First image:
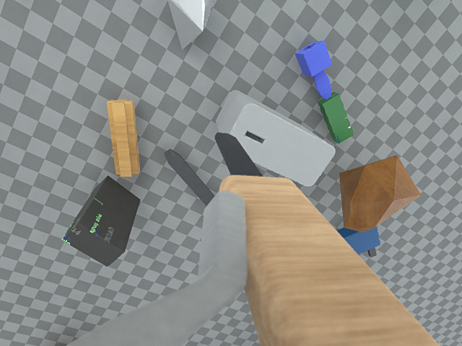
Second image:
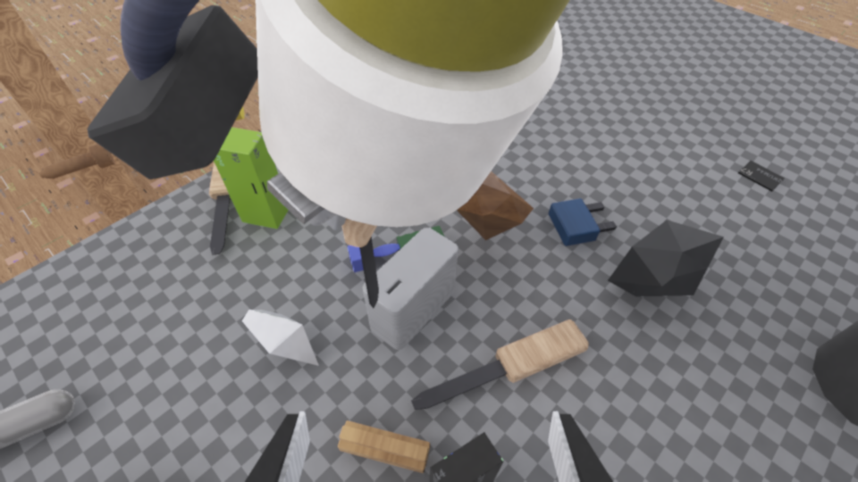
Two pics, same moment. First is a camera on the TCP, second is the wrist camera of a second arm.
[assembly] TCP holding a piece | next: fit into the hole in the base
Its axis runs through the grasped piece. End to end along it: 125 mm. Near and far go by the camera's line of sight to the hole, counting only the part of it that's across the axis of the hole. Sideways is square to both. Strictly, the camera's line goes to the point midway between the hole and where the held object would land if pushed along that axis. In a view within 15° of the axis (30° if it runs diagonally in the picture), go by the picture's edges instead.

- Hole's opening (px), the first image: (255,137)
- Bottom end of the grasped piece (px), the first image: (222,133)
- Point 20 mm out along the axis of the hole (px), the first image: (264,149)
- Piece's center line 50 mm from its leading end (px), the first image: (244,171)
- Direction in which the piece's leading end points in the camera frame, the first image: [-0.18, -0.40, 0.90]
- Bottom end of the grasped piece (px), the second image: (375,304)
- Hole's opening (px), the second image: (394,286)
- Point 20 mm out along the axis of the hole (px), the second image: (392,268)
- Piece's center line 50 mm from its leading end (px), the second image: (366,249)
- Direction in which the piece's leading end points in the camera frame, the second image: [0.00, 0.65, 0.76]
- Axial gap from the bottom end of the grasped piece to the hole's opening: 9.1 mm
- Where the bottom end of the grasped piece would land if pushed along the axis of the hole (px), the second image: (376,312)
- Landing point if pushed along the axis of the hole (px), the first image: (220,128)

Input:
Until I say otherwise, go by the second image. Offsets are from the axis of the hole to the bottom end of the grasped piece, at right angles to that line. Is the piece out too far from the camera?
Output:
No

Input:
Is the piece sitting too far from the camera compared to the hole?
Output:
No

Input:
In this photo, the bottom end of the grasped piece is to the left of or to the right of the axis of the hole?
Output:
Left

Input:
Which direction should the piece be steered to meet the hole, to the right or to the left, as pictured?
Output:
It should be steered to the right.

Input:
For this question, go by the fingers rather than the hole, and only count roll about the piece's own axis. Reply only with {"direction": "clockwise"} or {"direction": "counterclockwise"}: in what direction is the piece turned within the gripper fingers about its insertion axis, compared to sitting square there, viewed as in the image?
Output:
{"direction": "counterclockwise"}

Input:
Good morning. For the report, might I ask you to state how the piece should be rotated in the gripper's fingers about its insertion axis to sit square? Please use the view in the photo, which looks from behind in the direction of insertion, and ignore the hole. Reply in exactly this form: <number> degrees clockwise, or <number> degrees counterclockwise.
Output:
20 degrees clockwise

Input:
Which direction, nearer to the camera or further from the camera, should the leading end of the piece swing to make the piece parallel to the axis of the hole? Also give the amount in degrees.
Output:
Further, 2 deg

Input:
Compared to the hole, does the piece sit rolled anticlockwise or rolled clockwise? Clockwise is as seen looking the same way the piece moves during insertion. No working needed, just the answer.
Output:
Anticlockwise

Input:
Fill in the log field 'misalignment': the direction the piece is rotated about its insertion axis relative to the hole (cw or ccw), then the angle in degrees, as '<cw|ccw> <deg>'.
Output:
ccw 20
